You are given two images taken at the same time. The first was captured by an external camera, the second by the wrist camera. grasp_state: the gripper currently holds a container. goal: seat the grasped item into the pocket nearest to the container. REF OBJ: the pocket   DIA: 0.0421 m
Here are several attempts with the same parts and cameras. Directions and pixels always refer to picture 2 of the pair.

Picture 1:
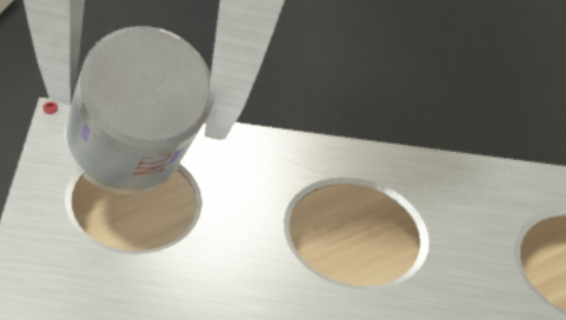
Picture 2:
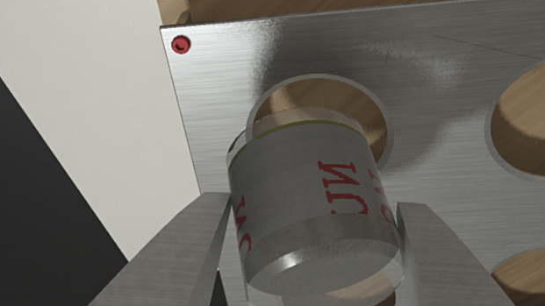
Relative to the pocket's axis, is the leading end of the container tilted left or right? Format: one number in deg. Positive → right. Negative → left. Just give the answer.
-15
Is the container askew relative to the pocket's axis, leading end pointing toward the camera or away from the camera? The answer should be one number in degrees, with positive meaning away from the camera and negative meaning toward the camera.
-16
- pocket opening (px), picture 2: (319, 138)

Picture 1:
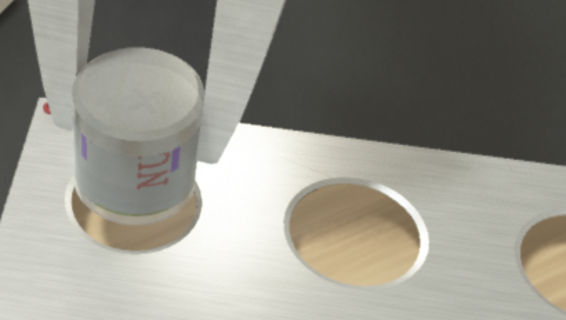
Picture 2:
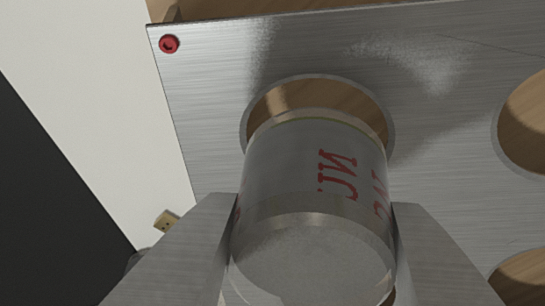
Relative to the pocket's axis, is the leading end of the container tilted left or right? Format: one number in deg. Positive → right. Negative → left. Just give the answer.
0
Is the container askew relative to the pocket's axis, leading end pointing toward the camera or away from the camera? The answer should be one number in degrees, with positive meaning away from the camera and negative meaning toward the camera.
0
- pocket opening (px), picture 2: (316, 138)

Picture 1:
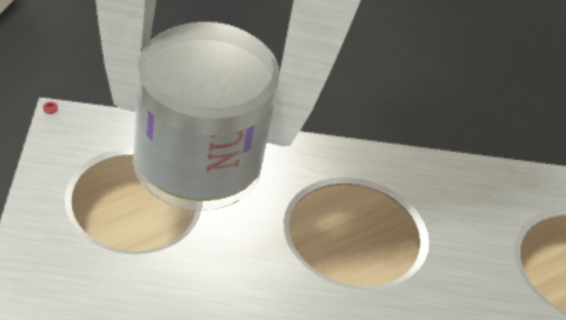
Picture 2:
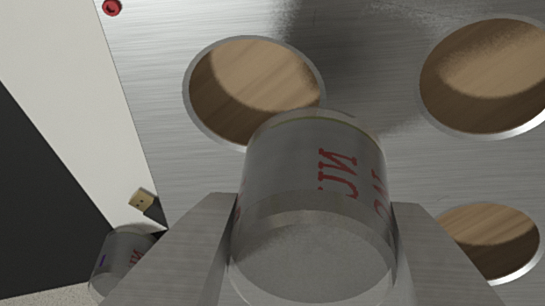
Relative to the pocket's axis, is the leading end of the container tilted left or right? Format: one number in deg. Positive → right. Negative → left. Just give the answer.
0
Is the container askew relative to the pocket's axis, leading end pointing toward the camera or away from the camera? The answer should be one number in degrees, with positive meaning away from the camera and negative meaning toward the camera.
1
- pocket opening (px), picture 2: (253, 98)

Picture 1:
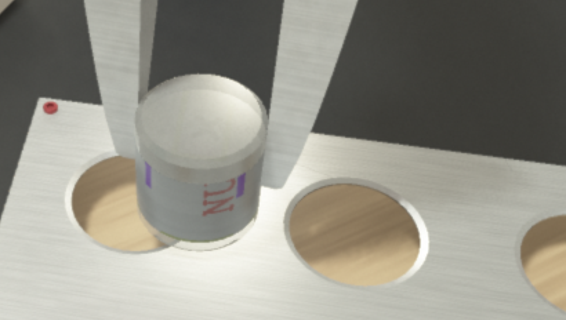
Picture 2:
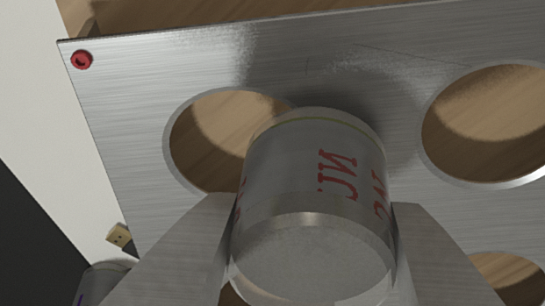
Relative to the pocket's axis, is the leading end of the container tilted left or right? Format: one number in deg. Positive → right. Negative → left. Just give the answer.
3
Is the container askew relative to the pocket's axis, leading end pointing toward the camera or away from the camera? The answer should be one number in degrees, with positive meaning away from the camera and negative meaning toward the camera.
0
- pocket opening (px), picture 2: (241, 151)
